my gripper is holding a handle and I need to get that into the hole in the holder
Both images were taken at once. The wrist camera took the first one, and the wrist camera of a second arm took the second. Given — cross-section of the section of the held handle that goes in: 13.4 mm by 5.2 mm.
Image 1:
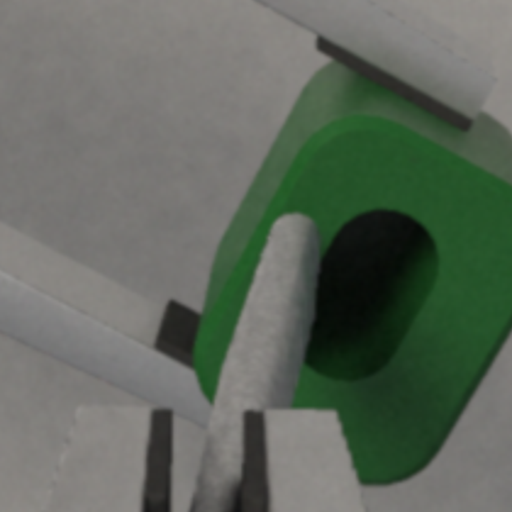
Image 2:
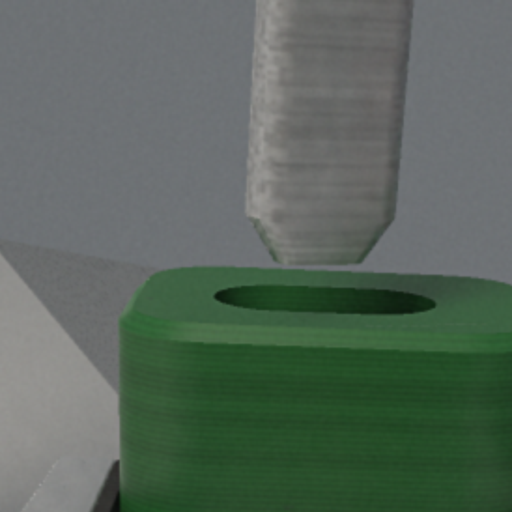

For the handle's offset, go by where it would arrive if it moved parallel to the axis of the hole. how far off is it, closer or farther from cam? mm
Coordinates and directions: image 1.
closer, 4.7 mm
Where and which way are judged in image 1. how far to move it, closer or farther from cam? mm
farther, 4.7 mm
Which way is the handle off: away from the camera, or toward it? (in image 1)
toward
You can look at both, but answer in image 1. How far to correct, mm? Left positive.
-7.5 mm
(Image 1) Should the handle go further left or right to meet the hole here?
right
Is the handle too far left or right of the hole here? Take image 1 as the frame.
left
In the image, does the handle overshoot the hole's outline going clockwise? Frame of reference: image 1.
No.
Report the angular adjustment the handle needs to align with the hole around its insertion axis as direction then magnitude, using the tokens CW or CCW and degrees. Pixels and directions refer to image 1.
CW 24
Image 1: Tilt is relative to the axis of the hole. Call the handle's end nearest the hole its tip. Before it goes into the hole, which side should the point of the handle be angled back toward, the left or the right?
It should be angled back toward the left.
